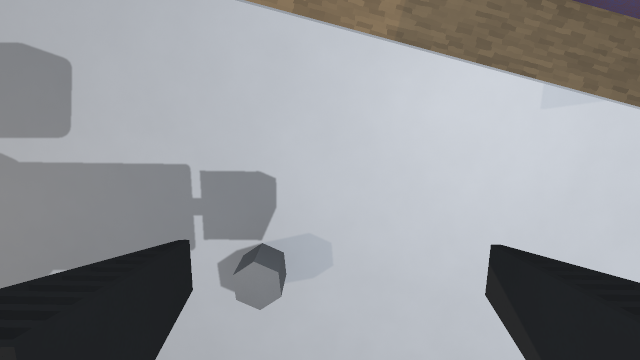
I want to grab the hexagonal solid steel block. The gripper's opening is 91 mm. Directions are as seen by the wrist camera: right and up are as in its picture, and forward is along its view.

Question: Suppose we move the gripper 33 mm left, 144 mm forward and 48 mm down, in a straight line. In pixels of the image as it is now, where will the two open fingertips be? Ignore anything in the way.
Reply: (216, 286) and (346, 288)

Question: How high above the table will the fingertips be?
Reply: 38 mm

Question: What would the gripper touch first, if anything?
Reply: Nothing

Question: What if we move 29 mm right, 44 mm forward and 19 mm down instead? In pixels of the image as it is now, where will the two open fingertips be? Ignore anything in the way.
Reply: (294, 285) and (508, 289)

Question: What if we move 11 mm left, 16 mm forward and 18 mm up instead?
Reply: (175, 202) and (434, 205)
